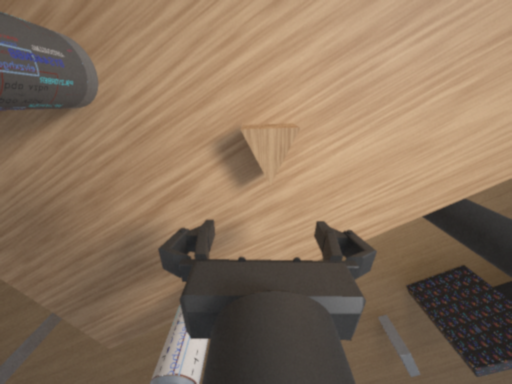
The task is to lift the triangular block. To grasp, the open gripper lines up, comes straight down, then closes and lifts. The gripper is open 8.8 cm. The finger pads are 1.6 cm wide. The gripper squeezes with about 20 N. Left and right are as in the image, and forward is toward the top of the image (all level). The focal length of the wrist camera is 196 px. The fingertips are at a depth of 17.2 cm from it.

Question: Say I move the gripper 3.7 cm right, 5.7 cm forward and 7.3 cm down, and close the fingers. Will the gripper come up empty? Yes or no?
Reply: Yes

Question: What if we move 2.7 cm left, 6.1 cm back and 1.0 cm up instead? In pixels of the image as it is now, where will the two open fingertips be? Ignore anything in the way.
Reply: (189, 287) and (281, 288)

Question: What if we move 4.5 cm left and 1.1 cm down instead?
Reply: (167, 220) and (263, 222)

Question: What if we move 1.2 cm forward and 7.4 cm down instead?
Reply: (225, 183) and (299, 184)

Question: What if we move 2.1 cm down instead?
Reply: (218, 215) and (309, 216)

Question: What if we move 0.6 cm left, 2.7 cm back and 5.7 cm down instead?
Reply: (220, 218) and (294, 219)

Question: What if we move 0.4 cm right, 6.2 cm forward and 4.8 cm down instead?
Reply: (222, 145) and (313, 146)

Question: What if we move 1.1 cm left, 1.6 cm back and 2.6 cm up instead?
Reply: (196, 264) and (308, 265)

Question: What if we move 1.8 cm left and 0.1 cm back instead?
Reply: (194, 228) and (294, 230)
